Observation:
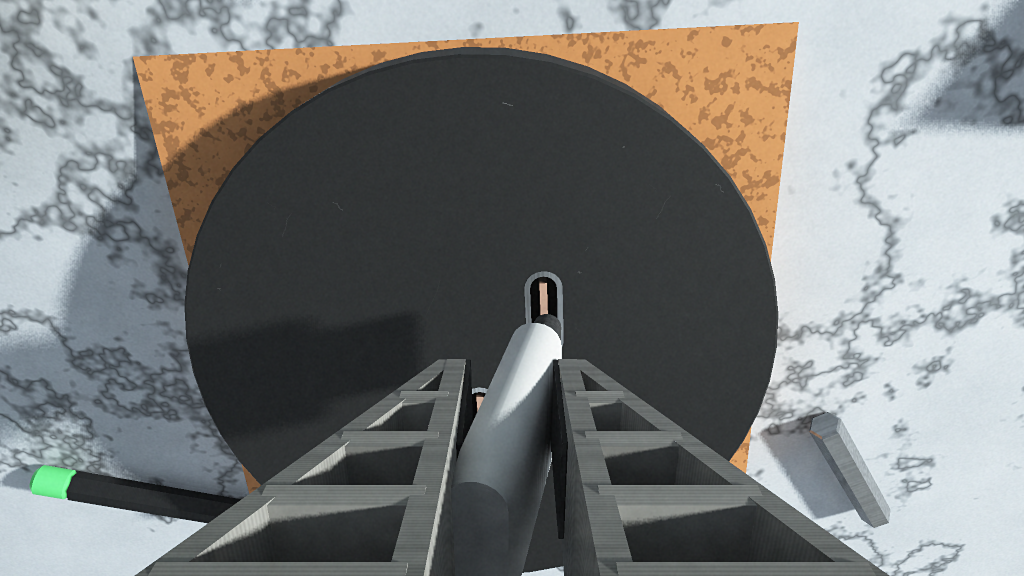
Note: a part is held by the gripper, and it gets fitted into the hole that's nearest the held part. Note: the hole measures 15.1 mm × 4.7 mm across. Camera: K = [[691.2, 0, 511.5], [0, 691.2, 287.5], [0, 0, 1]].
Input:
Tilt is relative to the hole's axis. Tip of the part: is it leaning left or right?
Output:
Right.
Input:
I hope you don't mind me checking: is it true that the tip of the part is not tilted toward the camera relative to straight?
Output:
Yes
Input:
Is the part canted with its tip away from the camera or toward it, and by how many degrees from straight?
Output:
Tip away from the camera, 1.6°
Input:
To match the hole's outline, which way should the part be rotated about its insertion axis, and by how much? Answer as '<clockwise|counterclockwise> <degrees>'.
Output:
counterclockwise 2.8
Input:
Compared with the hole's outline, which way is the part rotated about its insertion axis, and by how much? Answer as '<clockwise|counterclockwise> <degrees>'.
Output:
clockwise 2.8
